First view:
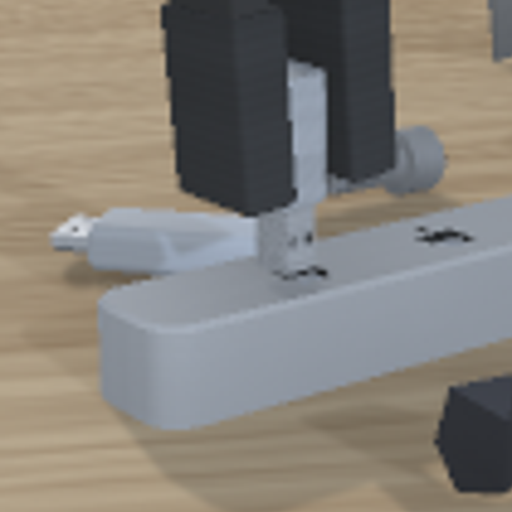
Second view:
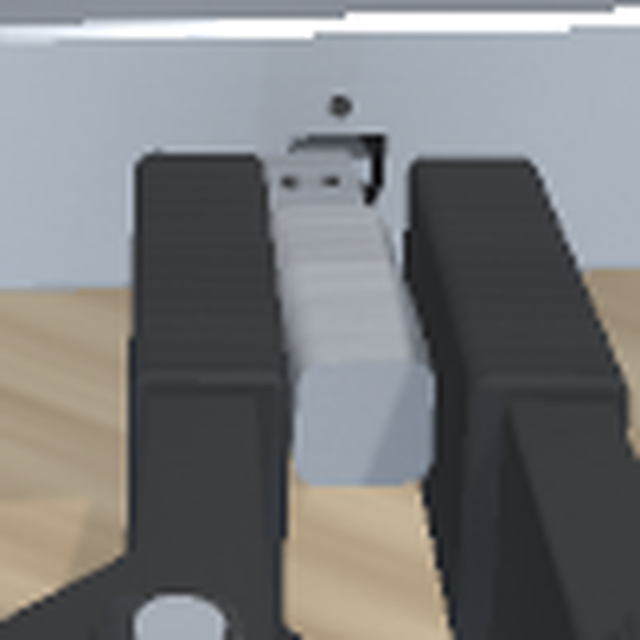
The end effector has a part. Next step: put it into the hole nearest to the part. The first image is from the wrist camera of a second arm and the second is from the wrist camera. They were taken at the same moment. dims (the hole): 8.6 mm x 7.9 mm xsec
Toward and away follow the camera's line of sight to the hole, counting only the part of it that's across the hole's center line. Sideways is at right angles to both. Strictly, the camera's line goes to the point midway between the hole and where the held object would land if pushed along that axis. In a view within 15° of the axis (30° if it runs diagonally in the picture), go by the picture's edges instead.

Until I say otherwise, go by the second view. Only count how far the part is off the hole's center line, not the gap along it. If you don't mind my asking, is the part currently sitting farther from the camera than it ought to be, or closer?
closer
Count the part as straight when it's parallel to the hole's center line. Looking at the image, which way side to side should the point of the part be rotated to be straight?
Left
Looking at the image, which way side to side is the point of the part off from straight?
Right
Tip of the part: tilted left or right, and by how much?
Right by 2.8°
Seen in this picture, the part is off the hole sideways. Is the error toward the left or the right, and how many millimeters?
Toward the left, 3.4 mm
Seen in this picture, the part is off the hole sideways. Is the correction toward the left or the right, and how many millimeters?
Toward the right, 3.4 mm
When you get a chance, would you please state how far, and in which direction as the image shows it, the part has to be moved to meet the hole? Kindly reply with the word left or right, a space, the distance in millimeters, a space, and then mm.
right 3.4 mm
